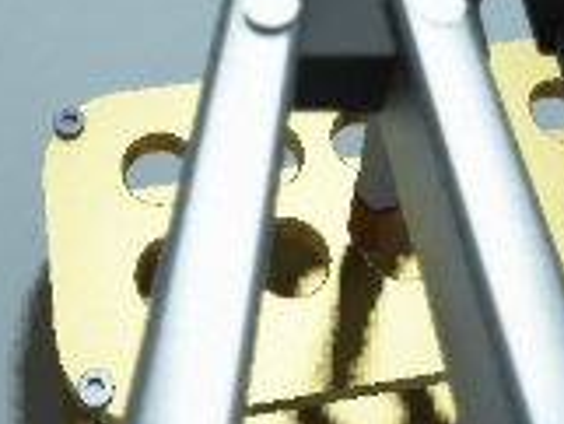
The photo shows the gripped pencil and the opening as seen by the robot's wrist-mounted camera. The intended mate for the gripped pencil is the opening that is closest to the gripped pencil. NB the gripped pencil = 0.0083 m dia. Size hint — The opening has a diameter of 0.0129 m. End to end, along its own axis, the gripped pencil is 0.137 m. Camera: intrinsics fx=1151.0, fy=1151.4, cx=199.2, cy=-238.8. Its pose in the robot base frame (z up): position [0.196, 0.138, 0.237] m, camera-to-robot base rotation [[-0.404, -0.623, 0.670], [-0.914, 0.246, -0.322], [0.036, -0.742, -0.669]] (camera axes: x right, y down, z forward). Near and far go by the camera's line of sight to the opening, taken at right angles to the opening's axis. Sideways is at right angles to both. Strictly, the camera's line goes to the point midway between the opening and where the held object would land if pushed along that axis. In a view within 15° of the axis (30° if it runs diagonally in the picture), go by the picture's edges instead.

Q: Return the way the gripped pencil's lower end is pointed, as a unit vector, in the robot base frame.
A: [-0.06, 0.00, -1.00]
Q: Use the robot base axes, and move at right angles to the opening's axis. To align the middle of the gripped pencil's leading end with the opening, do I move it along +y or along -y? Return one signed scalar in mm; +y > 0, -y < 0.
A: -5.8
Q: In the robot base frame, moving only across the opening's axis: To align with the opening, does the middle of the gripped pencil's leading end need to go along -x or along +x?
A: -x
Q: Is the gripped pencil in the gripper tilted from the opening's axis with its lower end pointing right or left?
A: Right
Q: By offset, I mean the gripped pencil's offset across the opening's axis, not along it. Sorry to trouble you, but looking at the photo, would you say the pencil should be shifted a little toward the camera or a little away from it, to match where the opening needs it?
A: away
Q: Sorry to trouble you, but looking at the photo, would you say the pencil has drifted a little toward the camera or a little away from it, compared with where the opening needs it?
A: toward
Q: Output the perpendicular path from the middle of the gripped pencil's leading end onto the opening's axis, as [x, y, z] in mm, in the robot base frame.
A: [-1.3, -5.8, 0.0]
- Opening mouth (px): (399, 240)
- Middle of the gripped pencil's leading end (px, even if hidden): (371, 231)
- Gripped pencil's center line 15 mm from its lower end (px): (380, 182)
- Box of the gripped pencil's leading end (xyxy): [352, 213, 389, 249]
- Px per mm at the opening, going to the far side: 5.4
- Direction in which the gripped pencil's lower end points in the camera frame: [-0.01, 0.78, 0.63]
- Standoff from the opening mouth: 5.4 mm
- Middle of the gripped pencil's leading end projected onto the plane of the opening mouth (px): (366, 246)
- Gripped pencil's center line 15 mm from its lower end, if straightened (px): (383, 187)
